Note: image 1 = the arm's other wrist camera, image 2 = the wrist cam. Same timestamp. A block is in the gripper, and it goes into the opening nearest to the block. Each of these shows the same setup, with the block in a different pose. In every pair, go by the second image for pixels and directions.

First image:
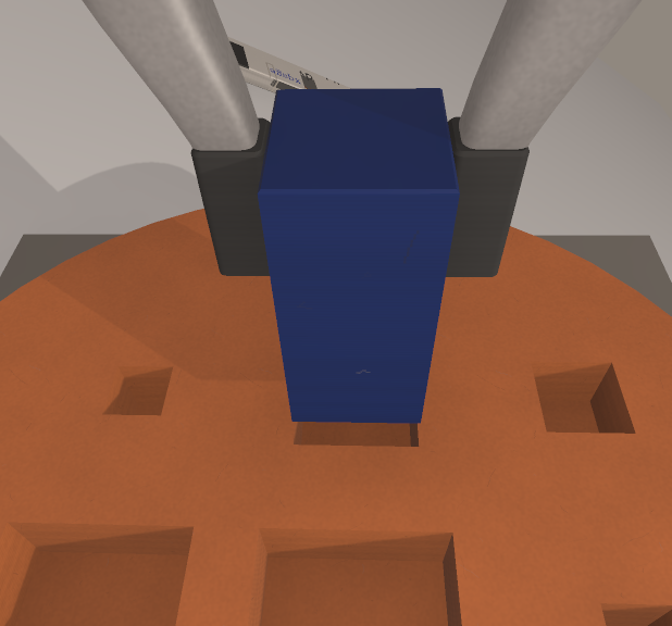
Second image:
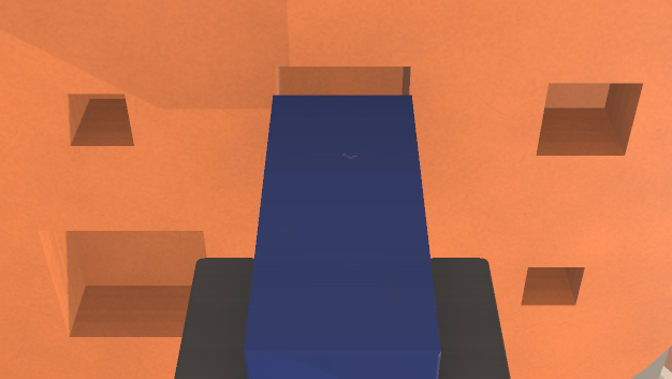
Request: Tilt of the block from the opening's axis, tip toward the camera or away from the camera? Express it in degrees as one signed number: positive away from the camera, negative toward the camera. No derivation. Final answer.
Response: 0
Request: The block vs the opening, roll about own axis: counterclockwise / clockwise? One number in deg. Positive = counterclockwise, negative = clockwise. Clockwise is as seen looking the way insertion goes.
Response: 0
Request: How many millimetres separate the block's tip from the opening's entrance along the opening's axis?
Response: 8 mm

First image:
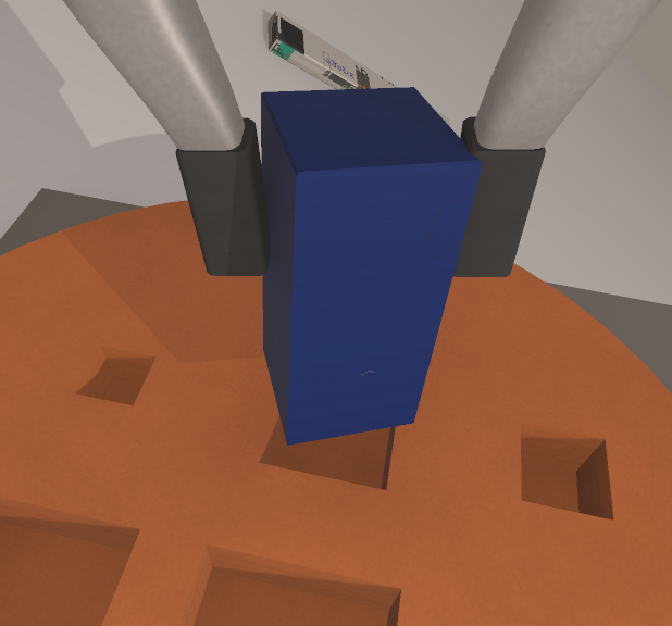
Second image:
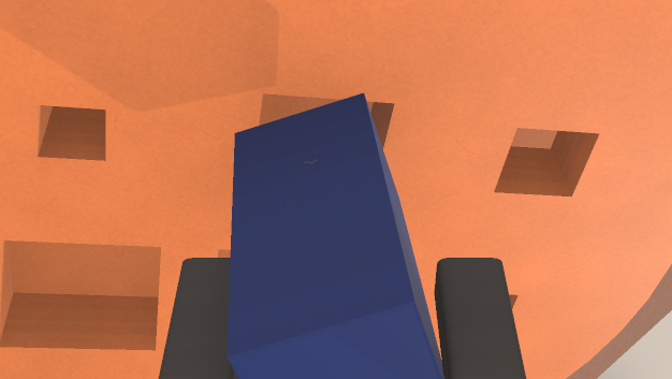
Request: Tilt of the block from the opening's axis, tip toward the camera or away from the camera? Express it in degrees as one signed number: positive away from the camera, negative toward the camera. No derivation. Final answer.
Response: +8
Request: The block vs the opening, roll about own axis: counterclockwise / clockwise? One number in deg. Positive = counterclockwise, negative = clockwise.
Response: +25
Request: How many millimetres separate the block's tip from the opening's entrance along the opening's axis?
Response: 8 mm

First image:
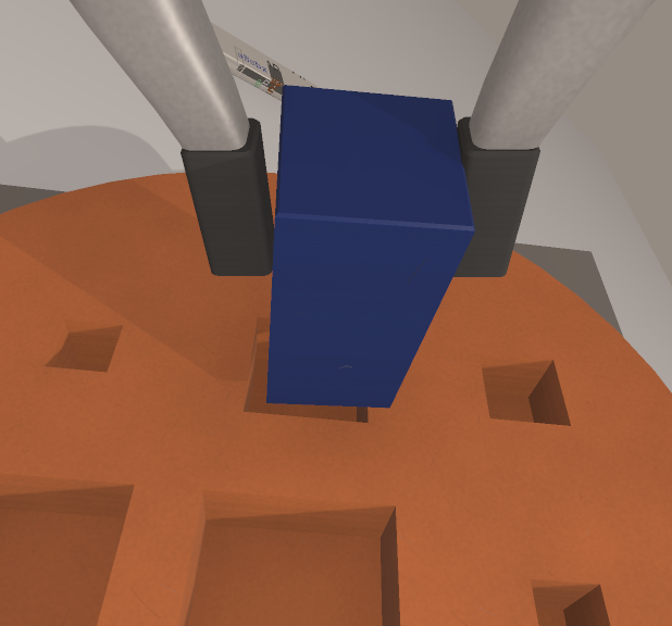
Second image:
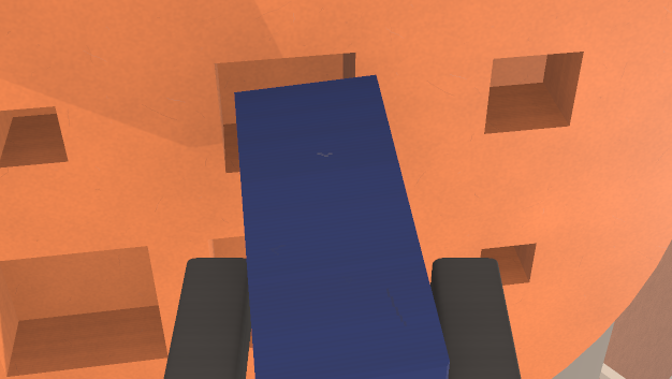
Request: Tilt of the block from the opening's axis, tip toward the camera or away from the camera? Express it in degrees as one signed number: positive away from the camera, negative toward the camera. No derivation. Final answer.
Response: -9
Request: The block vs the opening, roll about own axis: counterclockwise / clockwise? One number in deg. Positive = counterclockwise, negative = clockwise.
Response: +3
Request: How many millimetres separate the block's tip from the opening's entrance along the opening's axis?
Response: 6 mm

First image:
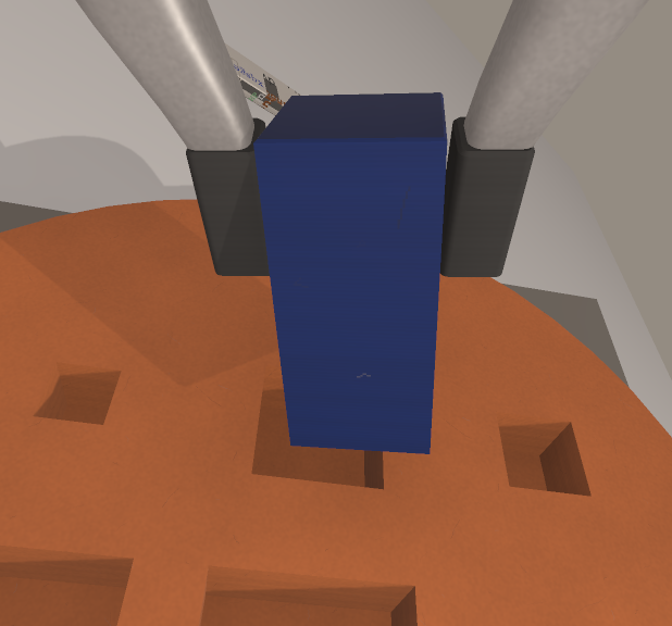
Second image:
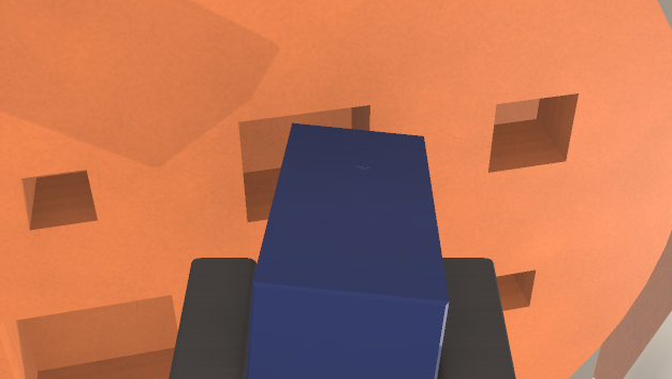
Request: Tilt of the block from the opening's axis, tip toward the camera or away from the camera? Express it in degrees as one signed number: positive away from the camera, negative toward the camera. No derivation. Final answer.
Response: +18
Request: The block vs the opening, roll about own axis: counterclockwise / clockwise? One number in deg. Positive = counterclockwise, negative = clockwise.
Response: -7
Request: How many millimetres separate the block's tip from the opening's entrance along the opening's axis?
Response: 9 mm
